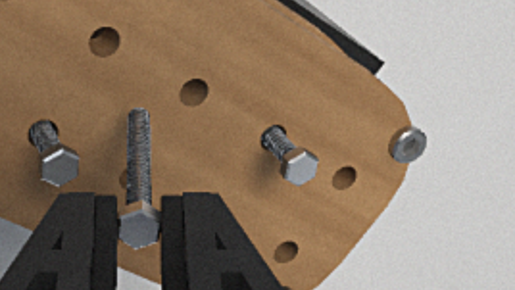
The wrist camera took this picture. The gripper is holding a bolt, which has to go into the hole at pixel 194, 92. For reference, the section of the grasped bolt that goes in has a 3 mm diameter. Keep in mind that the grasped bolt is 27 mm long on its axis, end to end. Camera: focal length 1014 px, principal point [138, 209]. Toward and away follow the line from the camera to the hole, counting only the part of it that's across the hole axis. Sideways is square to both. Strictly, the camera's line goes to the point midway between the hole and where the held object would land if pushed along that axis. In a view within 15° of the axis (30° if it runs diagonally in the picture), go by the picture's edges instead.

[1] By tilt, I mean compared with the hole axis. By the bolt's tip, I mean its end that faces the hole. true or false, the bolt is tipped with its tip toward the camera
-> false
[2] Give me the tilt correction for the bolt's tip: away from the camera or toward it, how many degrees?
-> Toward the camera, 10°
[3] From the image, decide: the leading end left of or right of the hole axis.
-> left
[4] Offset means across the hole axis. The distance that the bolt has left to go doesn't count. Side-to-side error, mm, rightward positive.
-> -8 mm
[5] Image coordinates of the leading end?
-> [138, 116]
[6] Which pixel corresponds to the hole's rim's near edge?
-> [186, 82]
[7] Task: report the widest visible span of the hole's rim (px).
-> 31
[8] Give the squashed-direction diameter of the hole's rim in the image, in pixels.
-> 26
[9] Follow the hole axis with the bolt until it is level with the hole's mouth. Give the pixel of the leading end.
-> [132, 107]
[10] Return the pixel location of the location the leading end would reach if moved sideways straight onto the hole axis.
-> [201, 101]
